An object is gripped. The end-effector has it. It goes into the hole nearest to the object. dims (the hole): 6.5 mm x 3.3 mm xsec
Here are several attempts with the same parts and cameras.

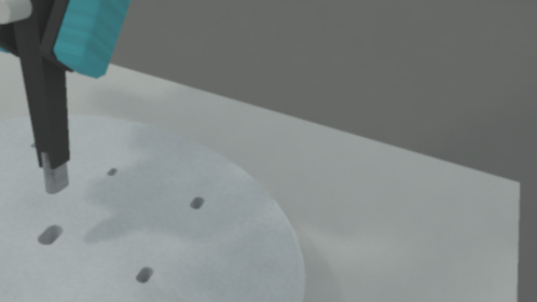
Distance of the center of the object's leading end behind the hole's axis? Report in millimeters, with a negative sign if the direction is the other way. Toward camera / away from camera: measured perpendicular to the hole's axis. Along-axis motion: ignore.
-0.7
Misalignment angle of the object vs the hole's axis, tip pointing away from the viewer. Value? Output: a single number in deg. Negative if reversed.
-15
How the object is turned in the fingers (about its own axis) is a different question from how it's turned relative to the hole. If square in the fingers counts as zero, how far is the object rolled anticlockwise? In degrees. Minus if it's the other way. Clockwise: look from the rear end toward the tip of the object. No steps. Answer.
-1
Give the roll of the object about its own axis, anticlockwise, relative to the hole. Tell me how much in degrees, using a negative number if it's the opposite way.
-1
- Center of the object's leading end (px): x=57, y=188
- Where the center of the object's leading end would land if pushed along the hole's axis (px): x=56, y=237

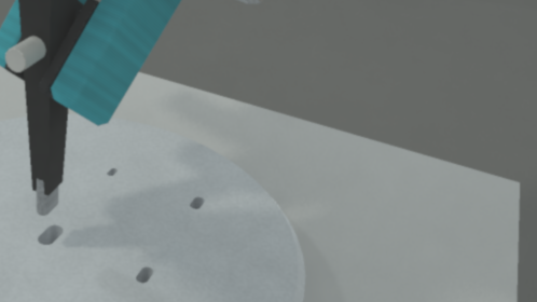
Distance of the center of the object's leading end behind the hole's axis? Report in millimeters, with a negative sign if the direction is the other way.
-1.4
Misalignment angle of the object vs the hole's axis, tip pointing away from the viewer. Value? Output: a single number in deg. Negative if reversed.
-1
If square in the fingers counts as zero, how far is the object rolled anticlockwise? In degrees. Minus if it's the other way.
+22
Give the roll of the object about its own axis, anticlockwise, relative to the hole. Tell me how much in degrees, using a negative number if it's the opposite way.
+2
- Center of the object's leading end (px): x=47, y=207
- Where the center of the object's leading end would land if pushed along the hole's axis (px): x=47, y=239

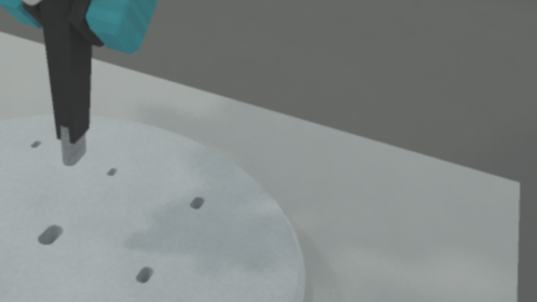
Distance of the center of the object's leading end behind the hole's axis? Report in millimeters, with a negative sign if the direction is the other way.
-2.3
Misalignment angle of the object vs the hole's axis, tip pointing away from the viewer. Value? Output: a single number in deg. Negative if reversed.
+3
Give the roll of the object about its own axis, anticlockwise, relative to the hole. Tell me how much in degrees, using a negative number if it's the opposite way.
+1
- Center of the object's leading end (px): x=74, y=157
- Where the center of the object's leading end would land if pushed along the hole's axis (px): x=70, y=243

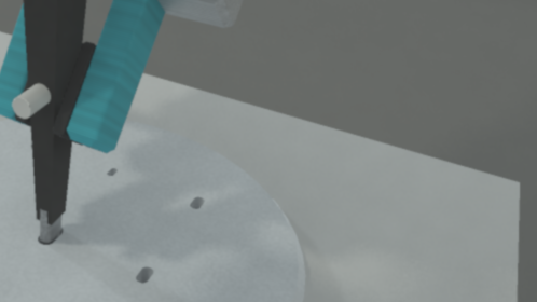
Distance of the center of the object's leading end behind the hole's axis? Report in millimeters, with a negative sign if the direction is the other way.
0.0
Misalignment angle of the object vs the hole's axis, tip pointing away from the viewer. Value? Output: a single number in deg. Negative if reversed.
0
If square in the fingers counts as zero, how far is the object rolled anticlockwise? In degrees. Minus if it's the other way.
0
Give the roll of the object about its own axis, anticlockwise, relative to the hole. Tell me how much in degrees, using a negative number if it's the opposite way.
0
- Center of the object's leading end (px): x=50, y=234
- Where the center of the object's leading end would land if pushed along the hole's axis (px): x=50, y=234

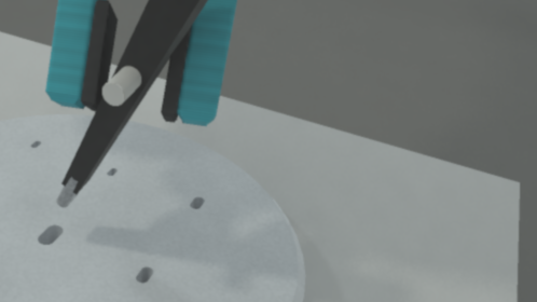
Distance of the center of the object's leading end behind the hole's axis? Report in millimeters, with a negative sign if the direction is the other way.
-0.1
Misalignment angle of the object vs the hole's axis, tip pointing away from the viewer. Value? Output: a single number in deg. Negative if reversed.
+13
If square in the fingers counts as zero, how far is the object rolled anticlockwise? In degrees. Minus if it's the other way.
-16
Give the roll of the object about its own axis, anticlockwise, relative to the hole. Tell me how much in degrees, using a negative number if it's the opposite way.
+2
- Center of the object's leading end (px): x=66, y=197
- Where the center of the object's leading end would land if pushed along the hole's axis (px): x=65, y=235

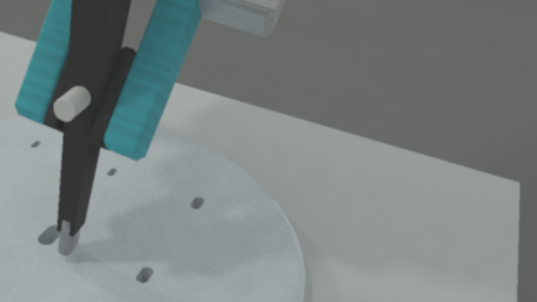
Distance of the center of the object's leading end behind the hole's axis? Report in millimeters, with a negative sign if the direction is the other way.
-5.4
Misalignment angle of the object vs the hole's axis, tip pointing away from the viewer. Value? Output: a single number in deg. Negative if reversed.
-3
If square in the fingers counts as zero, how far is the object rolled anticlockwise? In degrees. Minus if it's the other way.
0
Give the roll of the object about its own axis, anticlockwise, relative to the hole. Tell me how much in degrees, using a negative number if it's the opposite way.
+5
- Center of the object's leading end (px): x=68, y=247
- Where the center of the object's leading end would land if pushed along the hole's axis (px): x=67, y=254

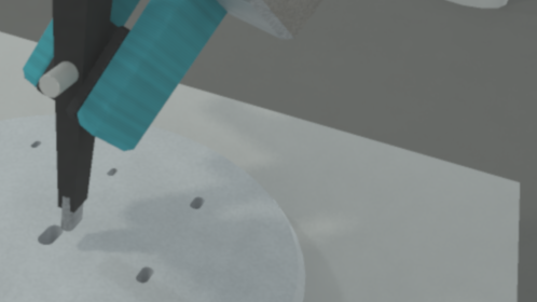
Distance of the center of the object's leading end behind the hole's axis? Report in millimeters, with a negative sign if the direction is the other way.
-2.1
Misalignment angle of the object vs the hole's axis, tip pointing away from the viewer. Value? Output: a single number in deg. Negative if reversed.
0
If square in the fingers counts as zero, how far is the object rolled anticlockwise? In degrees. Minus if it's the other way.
+29
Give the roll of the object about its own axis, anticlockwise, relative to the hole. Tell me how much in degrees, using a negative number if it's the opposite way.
+1
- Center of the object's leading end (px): x=71, y=222
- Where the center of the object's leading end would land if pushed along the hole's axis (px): x=70, y=242

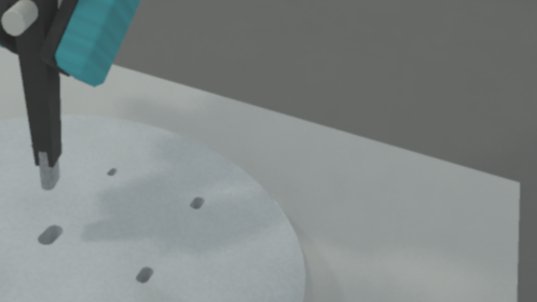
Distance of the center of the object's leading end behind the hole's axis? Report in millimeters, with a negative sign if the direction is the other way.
+0.1
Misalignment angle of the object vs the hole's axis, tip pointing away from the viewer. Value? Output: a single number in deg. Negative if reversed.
-3
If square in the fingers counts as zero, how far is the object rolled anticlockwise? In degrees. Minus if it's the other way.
+14
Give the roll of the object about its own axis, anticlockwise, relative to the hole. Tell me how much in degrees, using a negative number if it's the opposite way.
+14
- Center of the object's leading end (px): x=50, y=182
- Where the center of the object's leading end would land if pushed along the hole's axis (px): x=49, y=234
